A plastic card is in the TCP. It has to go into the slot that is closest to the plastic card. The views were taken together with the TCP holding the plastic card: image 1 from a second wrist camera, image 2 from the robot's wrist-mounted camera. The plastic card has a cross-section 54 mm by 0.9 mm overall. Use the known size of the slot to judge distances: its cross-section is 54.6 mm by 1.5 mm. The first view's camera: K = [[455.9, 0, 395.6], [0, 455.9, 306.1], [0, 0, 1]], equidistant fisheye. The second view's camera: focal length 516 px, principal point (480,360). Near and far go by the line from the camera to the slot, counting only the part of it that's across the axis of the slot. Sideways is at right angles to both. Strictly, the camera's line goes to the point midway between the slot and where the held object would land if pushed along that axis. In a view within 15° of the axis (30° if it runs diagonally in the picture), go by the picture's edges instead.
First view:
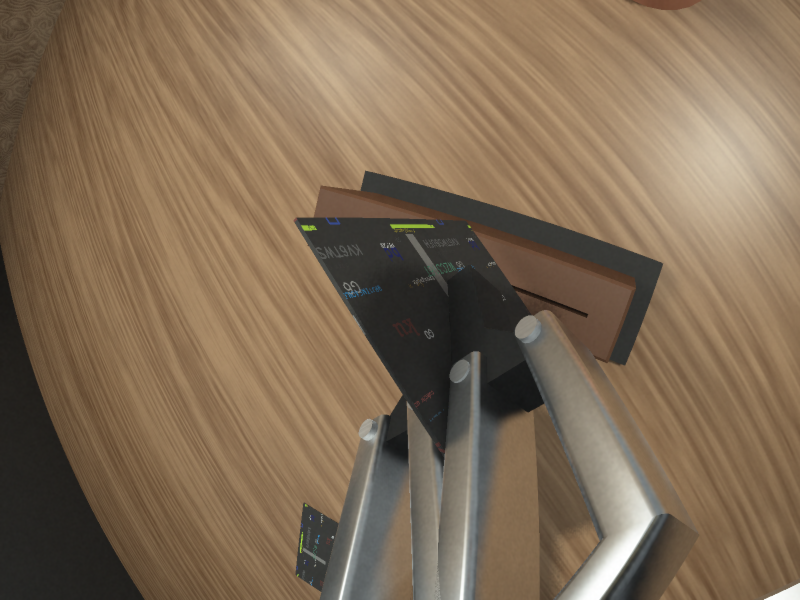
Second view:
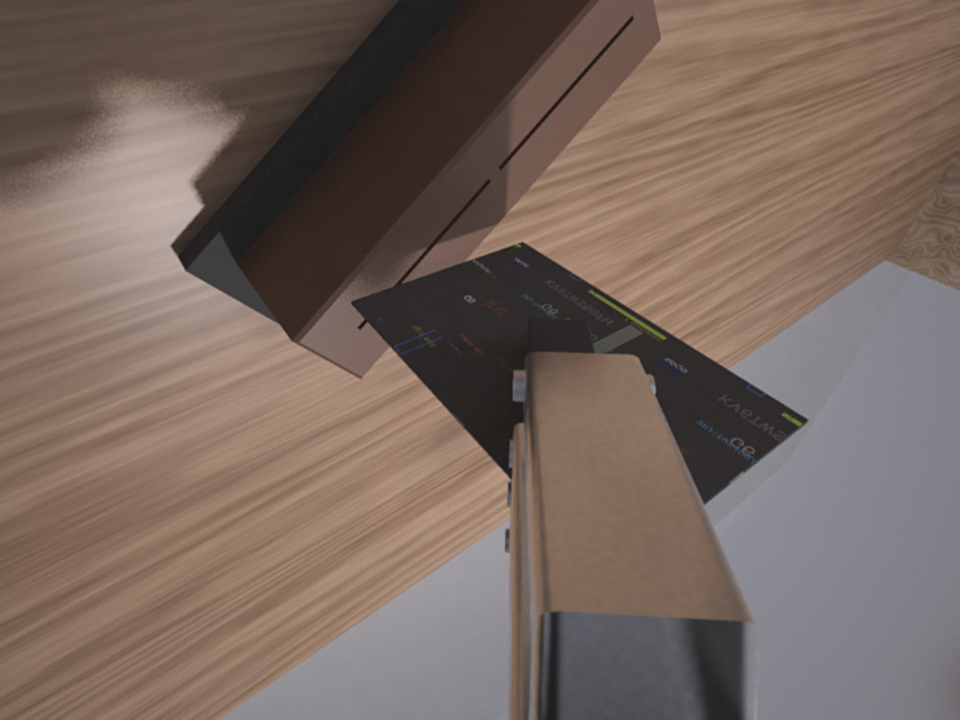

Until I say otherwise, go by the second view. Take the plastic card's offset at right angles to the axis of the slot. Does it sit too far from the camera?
Yes.
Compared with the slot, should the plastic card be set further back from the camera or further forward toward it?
Further forward
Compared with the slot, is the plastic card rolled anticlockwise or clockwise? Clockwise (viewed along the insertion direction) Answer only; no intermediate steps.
Clockwise
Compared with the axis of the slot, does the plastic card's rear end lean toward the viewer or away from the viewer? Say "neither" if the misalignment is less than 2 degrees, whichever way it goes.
neither
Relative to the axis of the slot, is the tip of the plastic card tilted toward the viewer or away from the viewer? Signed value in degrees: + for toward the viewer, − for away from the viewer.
-1
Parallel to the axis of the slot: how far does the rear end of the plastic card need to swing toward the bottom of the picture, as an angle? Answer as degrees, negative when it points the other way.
0
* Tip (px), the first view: (510,285)
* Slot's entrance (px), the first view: (515,288)
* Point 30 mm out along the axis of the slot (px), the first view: (490,298)
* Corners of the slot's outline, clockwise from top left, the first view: (450,262), (585,313), (584,317), (449,266)
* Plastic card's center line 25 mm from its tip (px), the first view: (487,295)
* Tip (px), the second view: (443,270)
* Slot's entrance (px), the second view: (424,254)
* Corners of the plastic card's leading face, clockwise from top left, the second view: (355,299), (518,242), (518,245), (356,302)
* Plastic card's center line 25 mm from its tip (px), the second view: (499,314)
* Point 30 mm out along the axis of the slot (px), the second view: (489,307)
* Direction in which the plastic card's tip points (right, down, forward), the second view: [-0.58, -0.53, 0.62]
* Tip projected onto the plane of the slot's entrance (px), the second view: (428,257)
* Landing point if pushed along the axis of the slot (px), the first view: (516,283)
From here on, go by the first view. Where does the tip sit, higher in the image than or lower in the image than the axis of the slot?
Higher
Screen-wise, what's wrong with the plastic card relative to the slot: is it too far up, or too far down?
It's too far up on the screen.
